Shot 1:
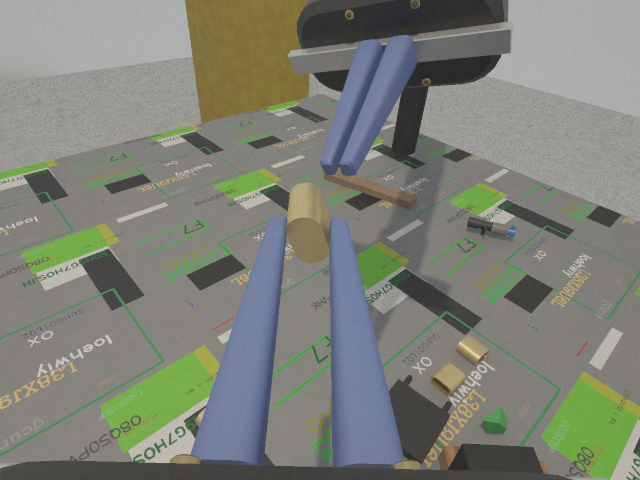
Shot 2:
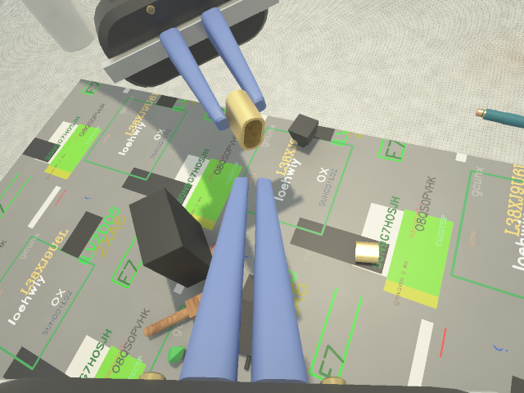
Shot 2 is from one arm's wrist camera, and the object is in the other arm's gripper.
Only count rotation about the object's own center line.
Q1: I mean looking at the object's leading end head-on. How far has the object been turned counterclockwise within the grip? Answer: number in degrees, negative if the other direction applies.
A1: -19
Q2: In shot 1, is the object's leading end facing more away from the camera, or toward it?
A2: Away
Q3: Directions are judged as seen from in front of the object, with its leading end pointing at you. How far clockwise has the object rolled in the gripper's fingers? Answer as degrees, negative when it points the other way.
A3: 19
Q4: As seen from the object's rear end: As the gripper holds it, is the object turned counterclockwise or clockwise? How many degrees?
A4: Counterclockwise, 19°
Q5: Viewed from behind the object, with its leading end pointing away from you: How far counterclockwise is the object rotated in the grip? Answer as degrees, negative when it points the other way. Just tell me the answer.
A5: 19
